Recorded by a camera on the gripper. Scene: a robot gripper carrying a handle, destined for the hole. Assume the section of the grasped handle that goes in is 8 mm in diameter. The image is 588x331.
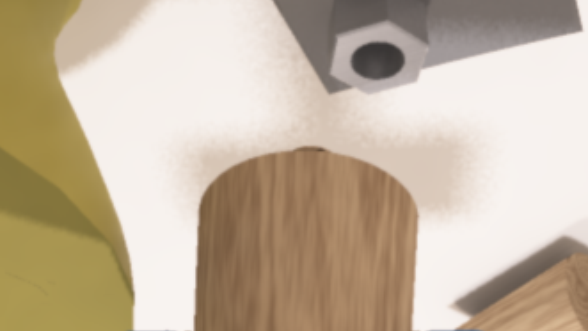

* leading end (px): (311, 162)
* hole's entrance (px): (377, 61)
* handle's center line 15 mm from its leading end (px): (306, 251)
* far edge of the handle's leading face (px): (312, 179)
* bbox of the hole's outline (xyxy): [350, 41, 404, 79]
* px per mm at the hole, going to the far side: 4.5
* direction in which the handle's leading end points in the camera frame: [-0.02, -0.88, 0.47]
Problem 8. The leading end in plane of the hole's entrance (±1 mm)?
no
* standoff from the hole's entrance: 21.9 mm
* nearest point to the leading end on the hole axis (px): (383, 169)
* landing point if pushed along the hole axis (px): (313, 53)
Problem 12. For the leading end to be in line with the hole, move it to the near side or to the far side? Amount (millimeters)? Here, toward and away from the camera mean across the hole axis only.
2.0 mm to the far side
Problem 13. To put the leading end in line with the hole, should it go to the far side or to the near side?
far side
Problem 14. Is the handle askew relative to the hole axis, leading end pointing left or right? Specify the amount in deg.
2 degrees right
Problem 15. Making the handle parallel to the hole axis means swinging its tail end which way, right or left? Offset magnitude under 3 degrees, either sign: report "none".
none
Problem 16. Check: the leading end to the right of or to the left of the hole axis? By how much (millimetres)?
10.0 mm left
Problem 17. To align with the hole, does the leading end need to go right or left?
right
